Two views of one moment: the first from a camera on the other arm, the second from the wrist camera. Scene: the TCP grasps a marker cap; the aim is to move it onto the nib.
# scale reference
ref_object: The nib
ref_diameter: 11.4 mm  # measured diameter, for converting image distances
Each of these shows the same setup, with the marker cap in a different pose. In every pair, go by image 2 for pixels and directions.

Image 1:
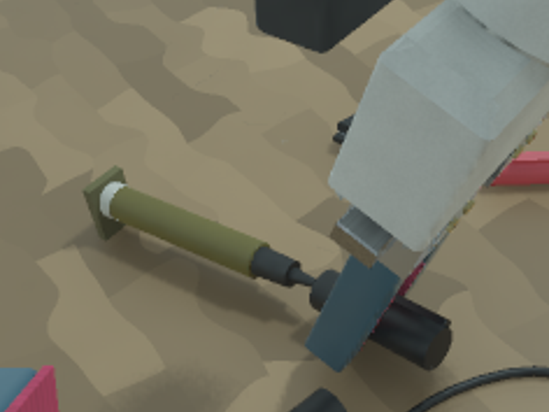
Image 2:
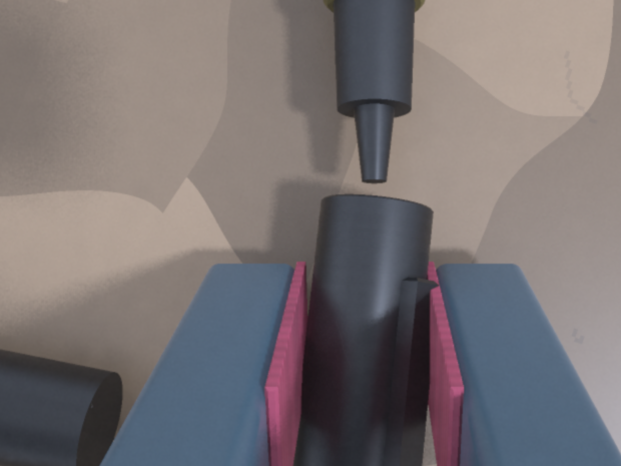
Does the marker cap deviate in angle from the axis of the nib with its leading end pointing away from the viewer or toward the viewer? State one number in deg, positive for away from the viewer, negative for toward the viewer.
+1

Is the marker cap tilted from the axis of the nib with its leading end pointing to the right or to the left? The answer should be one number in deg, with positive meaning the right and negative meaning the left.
+6
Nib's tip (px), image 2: (374, 181)
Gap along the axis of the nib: 3 mm

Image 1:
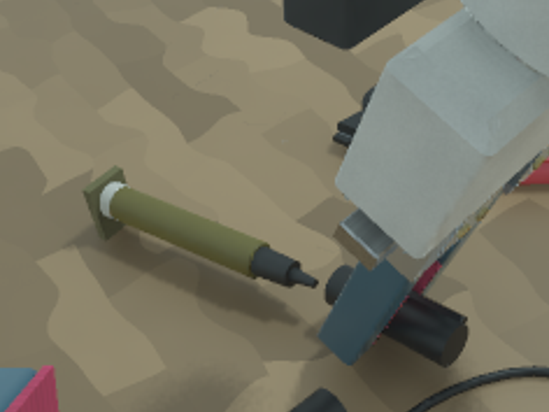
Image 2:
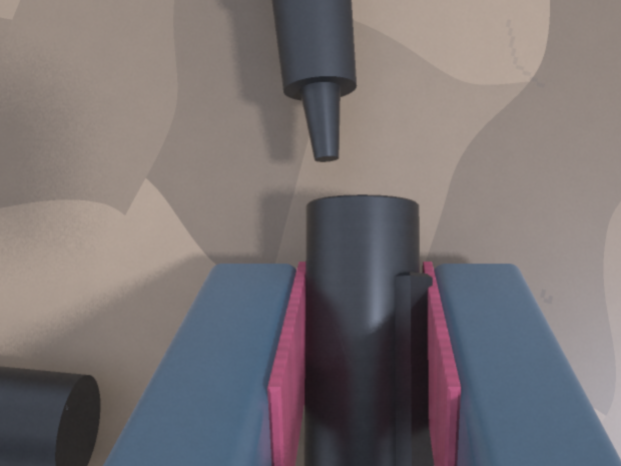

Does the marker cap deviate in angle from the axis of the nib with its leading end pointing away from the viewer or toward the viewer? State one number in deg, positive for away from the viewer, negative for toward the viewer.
-1

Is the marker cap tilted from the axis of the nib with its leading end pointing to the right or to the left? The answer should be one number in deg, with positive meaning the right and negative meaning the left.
+6
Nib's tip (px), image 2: (326, 159)
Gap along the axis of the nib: 7 mm

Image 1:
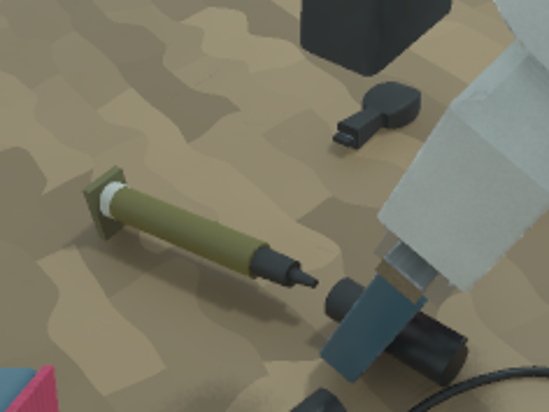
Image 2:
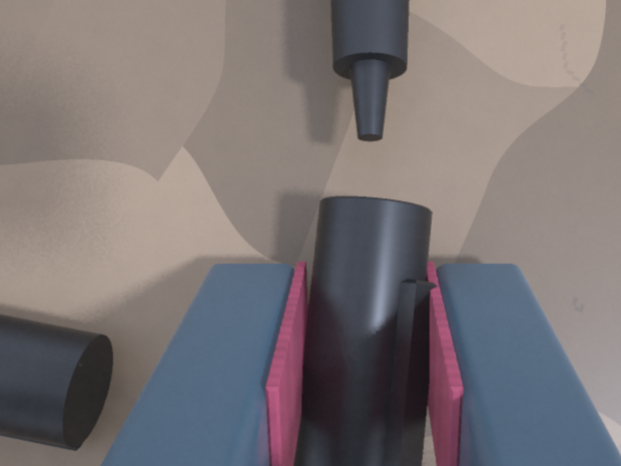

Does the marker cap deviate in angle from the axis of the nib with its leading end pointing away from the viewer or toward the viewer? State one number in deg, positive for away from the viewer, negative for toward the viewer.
-4

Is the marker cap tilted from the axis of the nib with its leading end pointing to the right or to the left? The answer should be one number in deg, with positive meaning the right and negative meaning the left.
+6
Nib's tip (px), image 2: (370, 137)
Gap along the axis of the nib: 9 mm

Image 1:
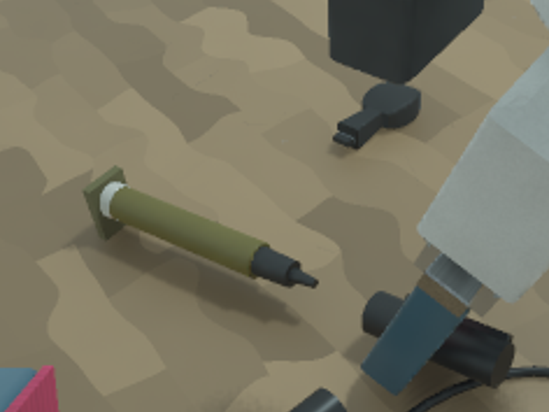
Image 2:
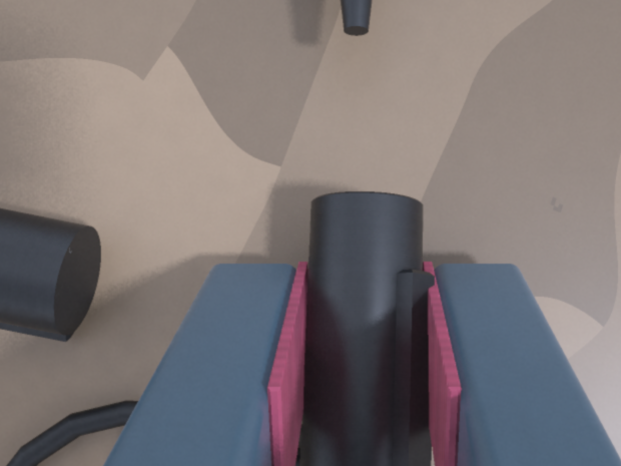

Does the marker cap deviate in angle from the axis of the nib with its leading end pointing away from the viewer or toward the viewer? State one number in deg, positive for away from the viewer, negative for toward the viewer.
+2

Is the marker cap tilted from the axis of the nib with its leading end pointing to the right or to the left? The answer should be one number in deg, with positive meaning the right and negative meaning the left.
+2
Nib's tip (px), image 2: (356, 30)
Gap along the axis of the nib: 23 mm
